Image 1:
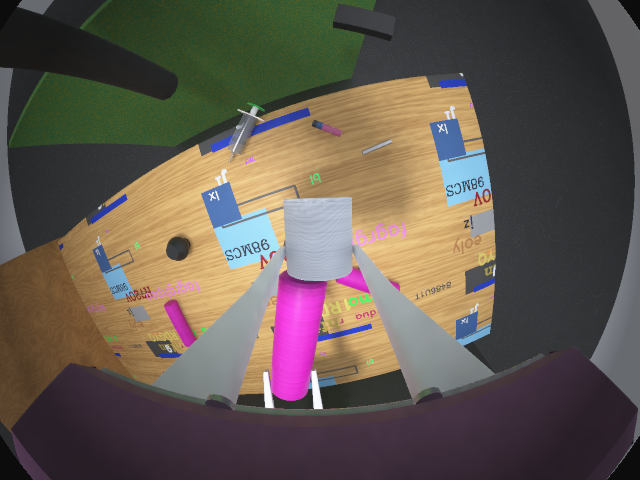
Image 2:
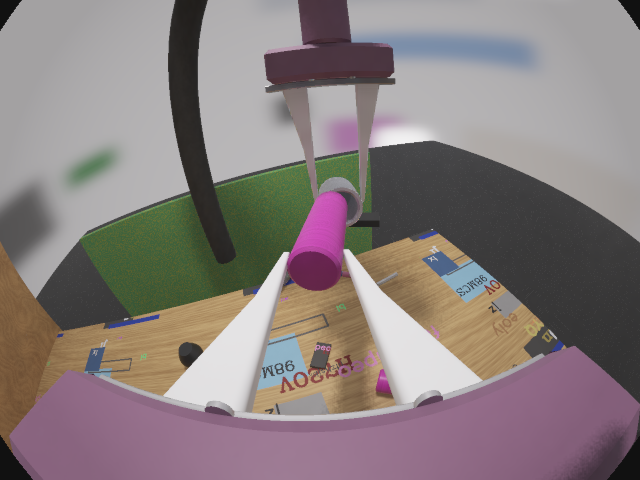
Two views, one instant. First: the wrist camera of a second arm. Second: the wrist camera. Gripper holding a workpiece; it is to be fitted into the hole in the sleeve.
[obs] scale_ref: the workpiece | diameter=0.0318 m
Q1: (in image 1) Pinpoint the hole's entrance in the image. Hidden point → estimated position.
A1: (319, 269)
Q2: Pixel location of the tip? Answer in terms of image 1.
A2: (303, 276)
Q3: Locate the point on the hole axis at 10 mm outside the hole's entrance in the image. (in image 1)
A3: (320, 284)
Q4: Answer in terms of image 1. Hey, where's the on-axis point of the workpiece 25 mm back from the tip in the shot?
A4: (299, 309)
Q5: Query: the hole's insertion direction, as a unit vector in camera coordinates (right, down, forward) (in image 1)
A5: [-0.03, -0.99, -0.16]
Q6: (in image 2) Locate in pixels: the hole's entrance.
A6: (341, 208)
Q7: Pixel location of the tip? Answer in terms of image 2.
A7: (330, 206)
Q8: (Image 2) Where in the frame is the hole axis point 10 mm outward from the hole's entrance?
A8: (343, 212)
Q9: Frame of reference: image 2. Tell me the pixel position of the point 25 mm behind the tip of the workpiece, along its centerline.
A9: (328, 216)
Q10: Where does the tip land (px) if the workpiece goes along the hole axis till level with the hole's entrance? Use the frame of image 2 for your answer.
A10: (330, 205)
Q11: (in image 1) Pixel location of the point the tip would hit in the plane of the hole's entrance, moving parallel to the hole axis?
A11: (303, 272)
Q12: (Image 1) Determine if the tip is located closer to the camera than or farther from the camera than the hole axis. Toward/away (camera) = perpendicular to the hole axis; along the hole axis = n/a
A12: closer
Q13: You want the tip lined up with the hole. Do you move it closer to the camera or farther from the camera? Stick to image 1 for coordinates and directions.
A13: farther
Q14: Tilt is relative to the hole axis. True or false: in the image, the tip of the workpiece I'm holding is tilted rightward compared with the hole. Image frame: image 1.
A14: True
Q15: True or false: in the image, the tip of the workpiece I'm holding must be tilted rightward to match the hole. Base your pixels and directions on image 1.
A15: False
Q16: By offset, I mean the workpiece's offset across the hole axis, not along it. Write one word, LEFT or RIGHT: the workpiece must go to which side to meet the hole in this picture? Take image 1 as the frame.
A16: RIGHT
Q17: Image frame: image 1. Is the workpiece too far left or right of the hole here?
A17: left
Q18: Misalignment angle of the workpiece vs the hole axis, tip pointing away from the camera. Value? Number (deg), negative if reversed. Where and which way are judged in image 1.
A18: -0.7
